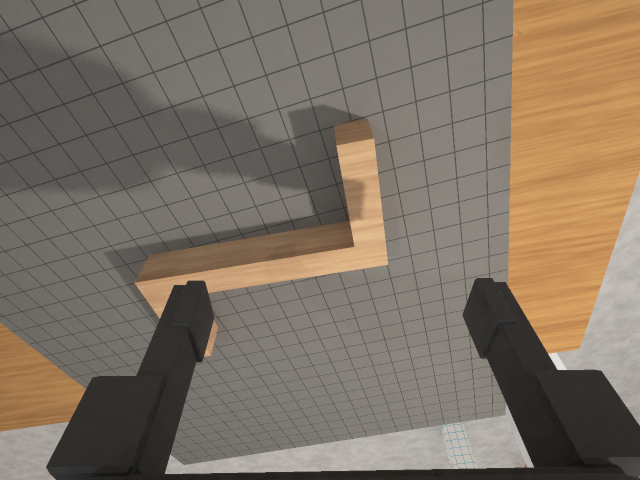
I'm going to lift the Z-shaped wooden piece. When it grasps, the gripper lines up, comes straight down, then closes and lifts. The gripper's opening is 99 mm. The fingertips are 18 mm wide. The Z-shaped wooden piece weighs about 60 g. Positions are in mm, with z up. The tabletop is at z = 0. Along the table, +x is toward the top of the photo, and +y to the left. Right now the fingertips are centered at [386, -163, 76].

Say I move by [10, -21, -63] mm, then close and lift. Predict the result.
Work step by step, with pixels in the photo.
Open fingertips: [276, 190] and [472, 190]
Their height above the table: 12 mm
Way in: clear.
The fingers overlap it by 12 mm from their tips.
Width at the pads: 19 mm
Once gripped, the pads press on it head-on.
Weight: about 60 g
Center of mass: [262, 259], 70 mm horizontally from the middle of where it's gripped
The pads can hold that.
Answer: It's held firmly, and lifts cleanly.

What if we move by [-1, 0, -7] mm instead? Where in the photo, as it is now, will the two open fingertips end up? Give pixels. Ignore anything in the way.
[214, 289] and [461, 287]

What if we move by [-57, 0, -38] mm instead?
[243, 318] and [420, 316]
